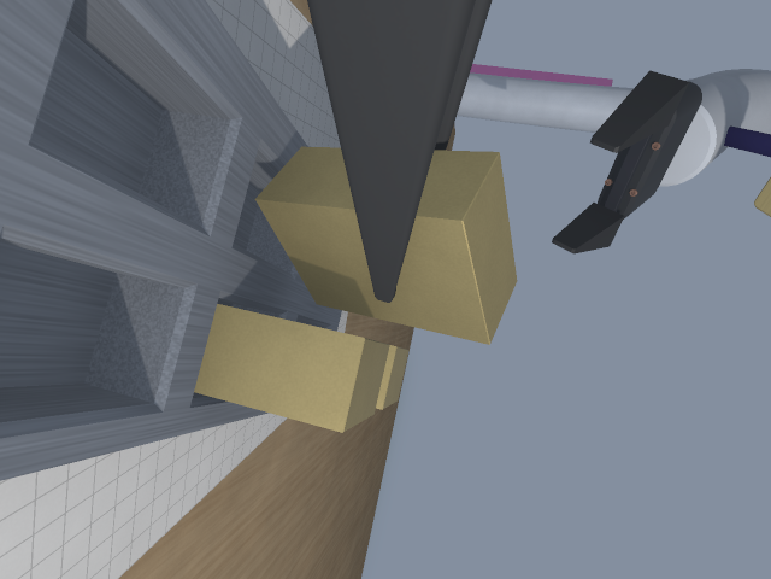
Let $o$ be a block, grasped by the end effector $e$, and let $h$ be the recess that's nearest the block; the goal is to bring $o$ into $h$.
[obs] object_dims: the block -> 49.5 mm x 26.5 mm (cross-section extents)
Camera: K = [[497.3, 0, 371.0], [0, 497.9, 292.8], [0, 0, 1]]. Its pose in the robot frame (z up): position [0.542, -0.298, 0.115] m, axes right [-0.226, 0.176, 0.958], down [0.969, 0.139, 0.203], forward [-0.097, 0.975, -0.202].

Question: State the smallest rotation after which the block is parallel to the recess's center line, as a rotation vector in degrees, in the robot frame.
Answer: [-19, -2, 0]

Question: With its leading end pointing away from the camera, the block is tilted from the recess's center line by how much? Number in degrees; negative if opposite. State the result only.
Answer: 19.3

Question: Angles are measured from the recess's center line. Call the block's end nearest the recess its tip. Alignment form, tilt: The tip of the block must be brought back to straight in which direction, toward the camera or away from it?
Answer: The tip must be brought back 19.3° toward the camera.

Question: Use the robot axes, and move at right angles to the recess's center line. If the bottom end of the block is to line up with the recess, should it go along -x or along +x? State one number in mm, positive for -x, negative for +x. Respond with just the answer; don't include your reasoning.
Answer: 1.6

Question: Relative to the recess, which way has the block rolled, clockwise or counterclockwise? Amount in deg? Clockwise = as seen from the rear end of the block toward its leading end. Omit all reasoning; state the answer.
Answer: 29.5° clockwise

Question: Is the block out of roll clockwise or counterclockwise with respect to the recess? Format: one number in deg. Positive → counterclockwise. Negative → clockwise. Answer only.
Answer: -29.5

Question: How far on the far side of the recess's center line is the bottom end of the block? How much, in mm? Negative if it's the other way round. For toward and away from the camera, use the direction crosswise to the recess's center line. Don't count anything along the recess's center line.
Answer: 0.7

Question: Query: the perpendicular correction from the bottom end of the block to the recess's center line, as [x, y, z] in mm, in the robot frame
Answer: [-1.6, -1.0, 0.0]

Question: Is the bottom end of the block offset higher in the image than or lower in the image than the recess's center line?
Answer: Lower

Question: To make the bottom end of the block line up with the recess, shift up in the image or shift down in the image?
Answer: Up
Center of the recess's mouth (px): (280, 219)
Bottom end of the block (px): (308, 230)
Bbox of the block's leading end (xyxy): [254, 146, 350, 304]
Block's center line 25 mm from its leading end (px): (368, 238)
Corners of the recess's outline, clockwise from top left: (261, 147), (312, 202), (295, 274), (236, 243)
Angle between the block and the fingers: 71.3°
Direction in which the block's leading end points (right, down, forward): [-0.84, -0.17, 0.52]
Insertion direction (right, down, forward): [-0.96, -0.20, 0.20]
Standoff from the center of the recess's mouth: 10.6 mm
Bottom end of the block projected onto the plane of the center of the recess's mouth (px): (280, 225)
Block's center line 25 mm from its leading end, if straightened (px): (377, 243)
